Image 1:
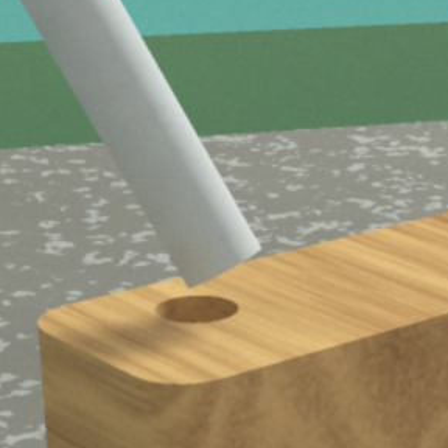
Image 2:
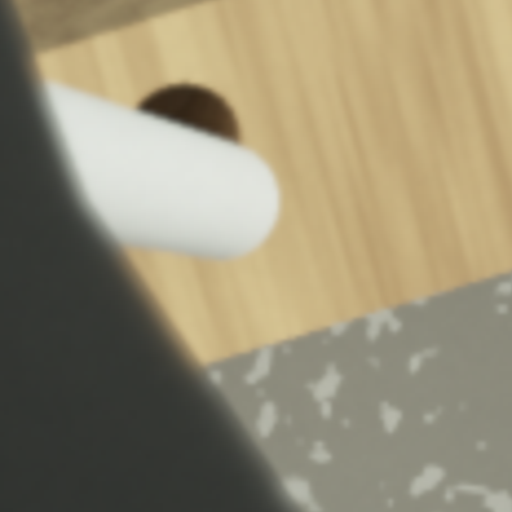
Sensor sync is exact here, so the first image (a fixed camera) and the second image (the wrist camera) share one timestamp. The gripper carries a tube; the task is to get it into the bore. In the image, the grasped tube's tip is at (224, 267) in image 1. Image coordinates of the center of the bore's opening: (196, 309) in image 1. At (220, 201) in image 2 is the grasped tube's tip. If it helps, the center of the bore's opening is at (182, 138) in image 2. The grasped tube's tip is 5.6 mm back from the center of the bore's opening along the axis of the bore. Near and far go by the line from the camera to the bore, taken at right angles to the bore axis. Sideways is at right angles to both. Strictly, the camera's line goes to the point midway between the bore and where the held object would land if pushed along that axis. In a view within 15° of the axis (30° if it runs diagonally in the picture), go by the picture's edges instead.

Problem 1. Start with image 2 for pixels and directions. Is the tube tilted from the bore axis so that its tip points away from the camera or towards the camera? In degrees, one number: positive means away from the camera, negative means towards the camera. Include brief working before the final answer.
Tip at (220, 201)
30 mm back along its center line: (116, 175)
If it were straight, that would be at (293, 329)
The difference has a component of 199.9 px towards the camera
At about 14.15 px/mm, that's 199.9 / 14.15 = 14.1 mm
Its back end leans asin(14.1 / 30) = 28° that way, so its tip points away from the camera
So: 28
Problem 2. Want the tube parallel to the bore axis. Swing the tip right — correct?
no
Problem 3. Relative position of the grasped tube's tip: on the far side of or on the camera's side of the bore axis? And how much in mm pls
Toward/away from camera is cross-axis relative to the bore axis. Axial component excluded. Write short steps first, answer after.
Image 2: tip at (220, 201), bore at (182, 138)
Image 1: tip at (224, 267), bore at (196, 309)
Let g be the gap along the axis, d the offset away from image 2's camera, and s the offset to the right in image 2
s ≈ 0.1 mm
In image 2 it looks 5.7 mm out along the axis: 0.3 g + 0.95 d = 5.7
In image 1 it looks 4.4 mm out along the axis: 0.94 g - 0.23 d + 0.24 s = 4.4
Solving: g = 5.7 mm, d = 4.2 mm
So: far side, 4.2 mm
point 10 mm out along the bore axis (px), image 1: (193, 222)
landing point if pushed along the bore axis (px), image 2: (208, 181)
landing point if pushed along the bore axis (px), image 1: (226, 316)
